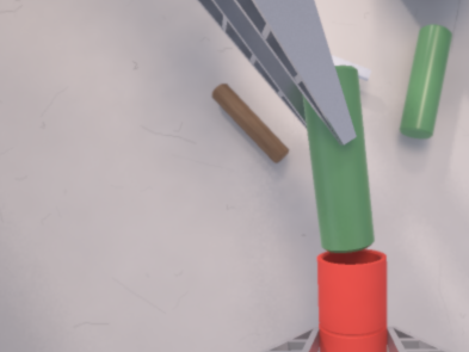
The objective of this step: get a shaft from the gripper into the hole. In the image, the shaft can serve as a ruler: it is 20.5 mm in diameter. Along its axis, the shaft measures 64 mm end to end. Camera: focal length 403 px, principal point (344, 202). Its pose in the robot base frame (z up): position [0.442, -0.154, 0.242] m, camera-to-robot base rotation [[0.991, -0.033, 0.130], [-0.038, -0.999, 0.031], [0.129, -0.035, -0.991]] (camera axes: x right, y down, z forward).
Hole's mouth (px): (351, 256)
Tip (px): (348, 245)
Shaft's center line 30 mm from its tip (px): (339, 166)
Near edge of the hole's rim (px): (352, 264)
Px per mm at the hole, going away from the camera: 0.7
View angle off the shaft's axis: 74 deg
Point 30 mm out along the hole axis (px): (350, 176)
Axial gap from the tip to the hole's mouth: 4 mm
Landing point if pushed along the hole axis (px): (348, 255)
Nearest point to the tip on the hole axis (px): (351, 246)

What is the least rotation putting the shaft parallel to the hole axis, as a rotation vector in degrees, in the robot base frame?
[-2, 1, -5]

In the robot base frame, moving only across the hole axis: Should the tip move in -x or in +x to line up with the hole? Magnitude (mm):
+x, 1 mm

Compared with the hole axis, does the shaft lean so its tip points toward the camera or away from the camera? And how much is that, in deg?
Away, 3 deg

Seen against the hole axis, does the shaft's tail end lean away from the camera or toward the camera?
Toward

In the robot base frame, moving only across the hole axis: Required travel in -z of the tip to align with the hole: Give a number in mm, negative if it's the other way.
-1
